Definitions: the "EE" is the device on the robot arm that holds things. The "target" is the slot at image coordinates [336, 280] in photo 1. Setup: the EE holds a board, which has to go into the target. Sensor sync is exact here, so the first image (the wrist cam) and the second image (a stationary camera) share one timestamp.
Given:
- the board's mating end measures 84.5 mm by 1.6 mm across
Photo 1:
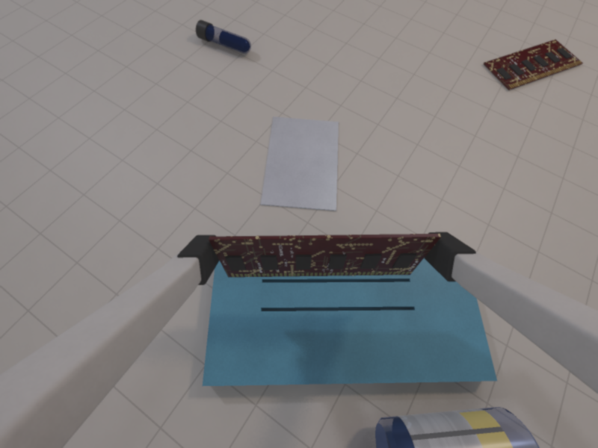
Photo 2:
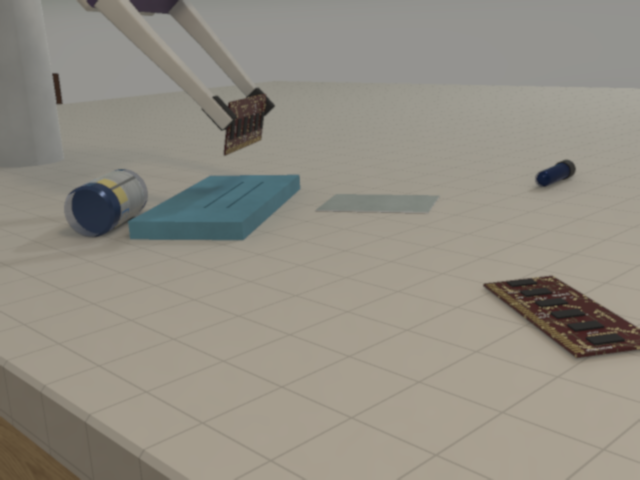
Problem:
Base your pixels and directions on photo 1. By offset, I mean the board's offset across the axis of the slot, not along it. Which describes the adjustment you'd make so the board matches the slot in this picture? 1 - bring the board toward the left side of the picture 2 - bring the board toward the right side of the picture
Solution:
2

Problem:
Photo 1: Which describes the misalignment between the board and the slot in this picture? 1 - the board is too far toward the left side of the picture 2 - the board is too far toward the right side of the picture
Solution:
1

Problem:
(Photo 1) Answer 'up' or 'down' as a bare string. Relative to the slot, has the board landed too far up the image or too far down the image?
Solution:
down

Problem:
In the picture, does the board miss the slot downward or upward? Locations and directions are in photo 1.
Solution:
It misses downward in the picture.

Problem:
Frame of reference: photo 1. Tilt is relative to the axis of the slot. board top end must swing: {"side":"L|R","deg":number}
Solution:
{"side":"R","deg":2}

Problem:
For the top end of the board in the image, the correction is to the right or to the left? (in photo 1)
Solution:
right

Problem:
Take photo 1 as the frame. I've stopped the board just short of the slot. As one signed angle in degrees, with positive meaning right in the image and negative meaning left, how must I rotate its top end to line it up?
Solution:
2°

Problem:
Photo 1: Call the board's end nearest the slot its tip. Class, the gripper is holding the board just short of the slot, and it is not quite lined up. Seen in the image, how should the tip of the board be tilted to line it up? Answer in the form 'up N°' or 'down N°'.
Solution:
up 10°

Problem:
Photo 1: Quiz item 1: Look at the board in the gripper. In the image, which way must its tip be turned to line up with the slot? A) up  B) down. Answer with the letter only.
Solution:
A

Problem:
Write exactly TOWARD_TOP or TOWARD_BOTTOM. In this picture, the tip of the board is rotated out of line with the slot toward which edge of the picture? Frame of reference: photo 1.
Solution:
TOWARD_BOTTOM
